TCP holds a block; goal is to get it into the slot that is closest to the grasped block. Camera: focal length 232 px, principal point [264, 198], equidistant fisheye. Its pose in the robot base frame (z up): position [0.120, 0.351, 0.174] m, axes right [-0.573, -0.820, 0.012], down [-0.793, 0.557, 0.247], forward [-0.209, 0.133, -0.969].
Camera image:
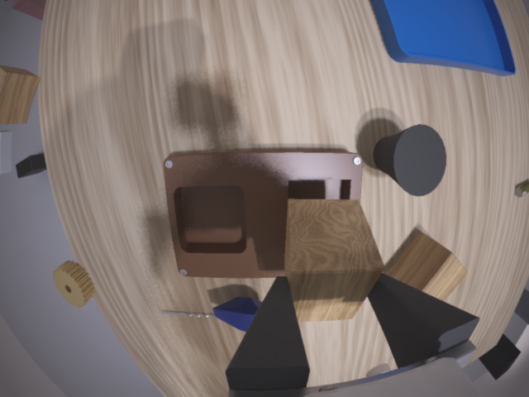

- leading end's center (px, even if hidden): [318, 231]
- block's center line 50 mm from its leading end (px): [328, 299]
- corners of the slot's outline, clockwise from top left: [287, 179], [351, 179], [344, 253], [286, 256]
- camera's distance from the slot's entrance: 16.9 cm
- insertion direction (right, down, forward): [-0.01, -0.25, 0.97]
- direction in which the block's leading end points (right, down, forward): [0.05, -0.60, 0.80]
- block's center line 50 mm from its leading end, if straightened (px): [341, 272]
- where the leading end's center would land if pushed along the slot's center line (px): [313, 223]
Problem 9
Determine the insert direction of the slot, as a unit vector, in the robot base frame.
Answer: [0.00, 0.00, -1.00]
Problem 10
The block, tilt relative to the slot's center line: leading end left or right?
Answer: right
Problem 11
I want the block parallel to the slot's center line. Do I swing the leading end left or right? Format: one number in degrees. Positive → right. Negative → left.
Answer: -3
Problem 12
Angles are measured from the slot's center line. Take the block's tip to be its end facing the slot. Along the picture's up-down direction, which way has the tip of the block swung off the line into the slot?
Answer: Upward
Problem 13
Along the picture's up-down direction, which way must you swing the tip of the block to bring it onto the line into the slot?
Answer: Downward
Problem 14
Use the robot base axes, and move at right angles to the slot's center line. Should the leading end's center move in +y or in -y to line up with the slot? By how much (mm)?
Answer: -y, 5 mm
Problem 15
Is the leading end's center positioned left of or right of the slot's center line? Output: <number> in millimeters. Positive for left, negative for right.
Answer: 4
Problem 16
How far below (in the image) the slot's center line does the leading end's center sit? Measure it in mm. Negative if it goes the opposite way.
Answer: 3
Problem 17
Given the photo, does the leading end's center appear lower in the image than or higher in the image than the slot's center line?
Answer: lower
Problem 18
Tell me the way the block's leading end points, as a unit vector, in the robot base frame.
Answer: [0.29, -0.27, -0.92]
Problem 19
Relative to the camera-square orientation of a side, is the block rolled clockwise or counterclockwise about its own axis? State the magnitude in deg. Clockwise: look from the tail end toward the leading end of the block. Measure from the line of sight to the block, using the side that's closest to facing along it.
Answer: clockwise, 15°
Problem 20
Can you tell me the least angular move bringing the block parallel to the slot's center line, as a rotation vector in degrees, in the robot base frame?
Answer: [16, 17, 0]
